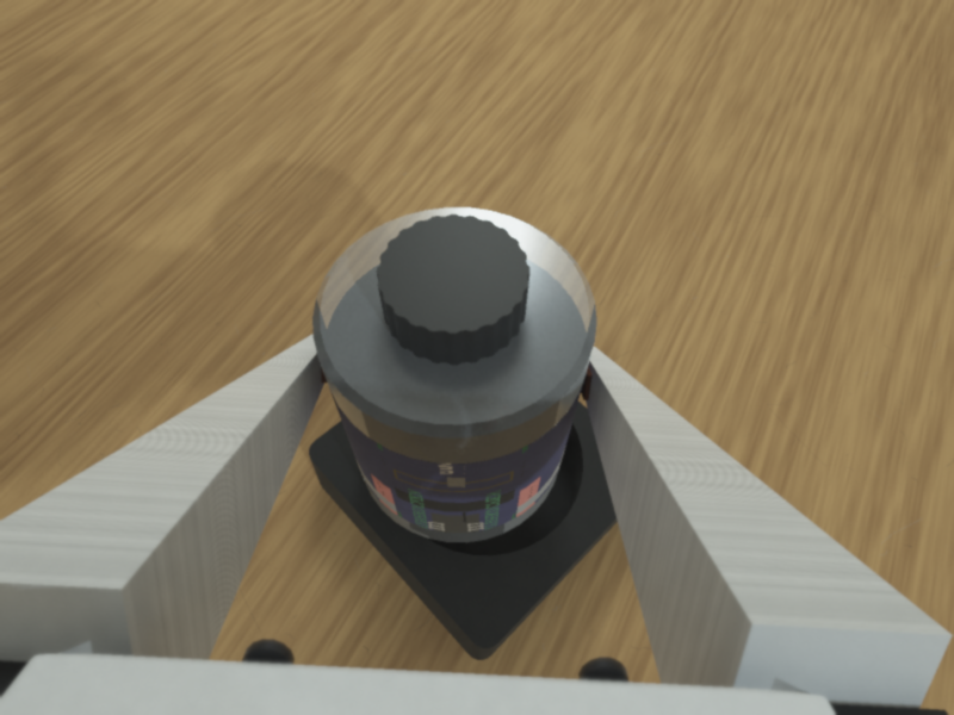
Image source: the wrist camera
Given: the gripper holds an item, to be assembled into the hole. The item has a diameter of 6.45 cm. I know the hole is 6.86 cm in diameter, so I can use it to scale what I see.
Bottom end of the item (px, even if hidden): x=460, y=445
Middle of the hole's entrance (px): x=483, y=454
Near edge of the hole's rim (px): x=471, y=554
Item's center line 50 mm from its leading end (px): x=457, y=363
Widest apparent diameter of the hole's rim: 202 px
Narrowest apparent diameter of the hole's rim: 186 px
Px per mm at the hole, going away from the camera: 2.7
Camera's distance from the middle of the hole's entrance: 22.5 cm
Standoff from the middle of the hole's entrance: 12.1 mm
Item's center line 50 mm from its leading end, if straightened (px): x=467, y=364
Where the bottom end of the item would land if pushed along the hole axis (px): x=459, y=459
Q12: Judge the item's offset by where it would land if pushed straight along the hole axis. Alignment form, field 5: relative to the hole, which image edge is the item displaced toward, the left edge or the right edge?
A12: Left edge
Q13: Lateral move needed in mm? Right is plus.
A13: 7.9 mm
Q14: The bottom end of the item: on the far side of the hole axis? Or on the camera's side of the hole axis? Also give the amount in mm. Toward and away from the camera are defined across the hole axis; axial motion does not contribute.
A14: Camera's side, 3.2 mm
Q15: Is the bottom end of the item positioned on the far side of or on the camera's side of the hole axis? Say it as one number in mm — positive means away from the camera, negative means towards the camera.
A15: -3.2
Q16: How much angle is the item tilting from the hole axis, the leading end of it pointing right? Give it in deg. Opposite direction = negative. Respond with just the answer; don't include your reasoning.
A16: 3
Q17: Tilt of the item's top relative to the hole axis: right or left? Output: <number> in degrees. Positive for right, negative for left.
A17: -3
